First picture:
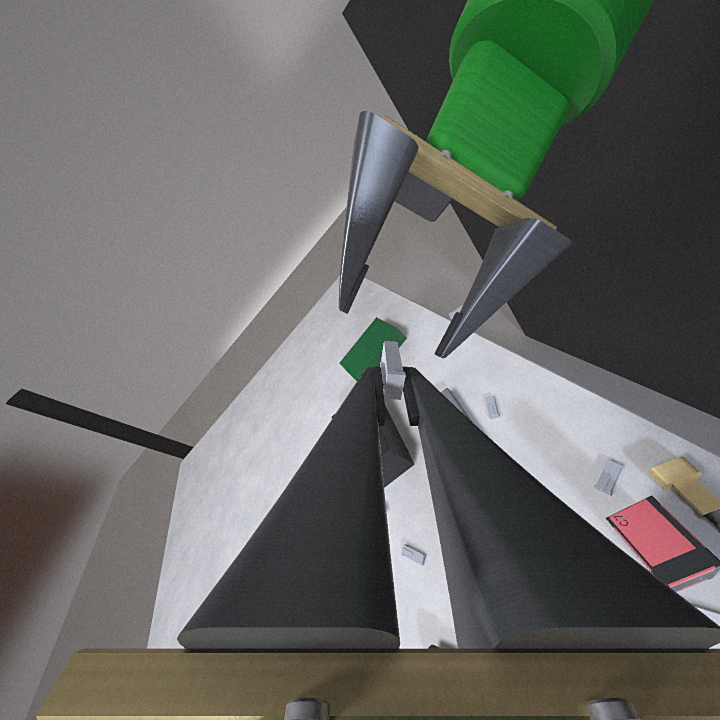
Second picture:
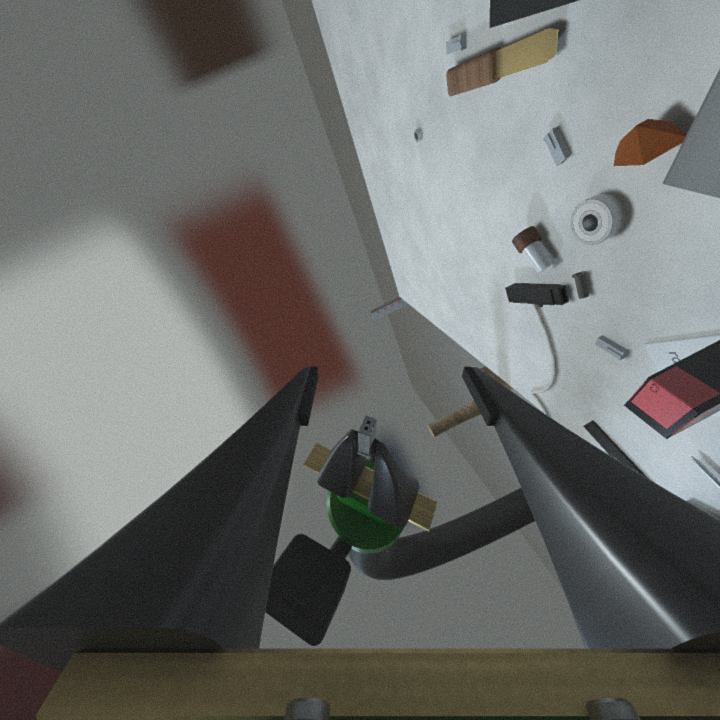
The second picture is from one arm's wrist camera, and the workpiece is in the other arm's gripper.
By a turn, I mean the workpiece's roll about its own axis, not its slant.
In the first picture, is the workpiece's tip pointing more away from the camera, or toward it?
Away
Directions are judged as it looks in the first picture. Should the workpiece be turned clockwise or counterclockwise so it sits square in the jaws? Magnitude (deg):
4° counterclockwise
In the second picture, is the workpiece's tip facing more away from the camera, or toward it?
Toward
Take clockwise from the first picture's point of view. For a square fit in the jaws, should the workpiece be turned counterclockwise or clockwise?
Counterclockwise
